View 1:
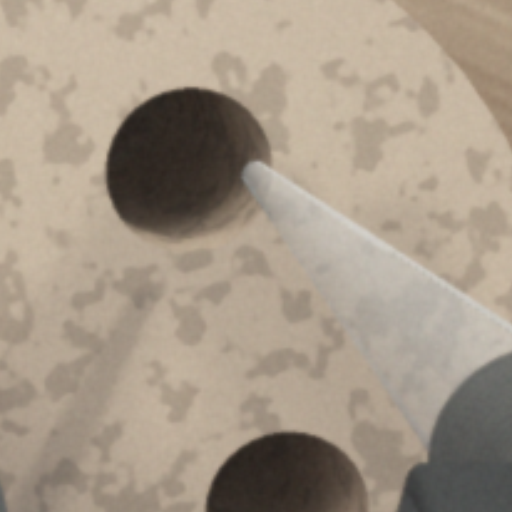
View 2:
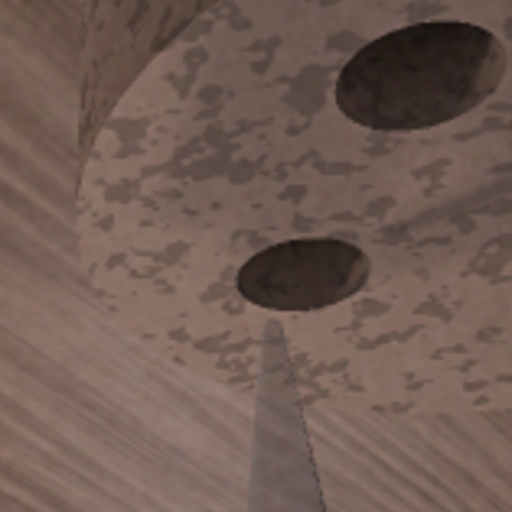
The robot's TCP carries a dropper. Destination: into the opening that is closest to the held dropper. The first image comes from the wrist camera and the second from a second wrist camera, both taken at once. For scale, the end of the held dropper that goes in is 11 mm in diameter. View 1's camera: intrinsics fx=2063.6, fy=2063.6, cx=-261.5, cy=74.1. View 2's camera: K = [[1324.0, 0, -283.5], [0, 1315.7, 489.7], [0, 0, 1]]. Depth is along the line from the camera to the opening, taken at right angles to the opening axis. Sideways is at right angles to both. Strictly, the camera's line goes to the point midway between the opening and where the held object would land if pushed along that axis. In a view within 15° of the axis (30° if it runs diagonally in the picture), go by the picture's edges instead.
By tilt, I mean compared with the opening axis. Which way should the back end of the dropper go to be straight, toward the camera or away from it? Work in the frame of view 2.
Away from the camera, by 13°.
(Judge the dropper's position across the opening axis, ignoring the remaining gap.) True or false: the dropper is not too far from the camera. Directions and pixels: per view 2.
True
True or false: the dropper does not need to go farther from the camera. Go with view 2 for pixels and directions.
False
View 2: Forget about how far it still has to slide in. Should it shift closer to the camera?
No
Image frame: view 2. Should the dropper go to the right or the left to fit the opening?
It should go to the right.
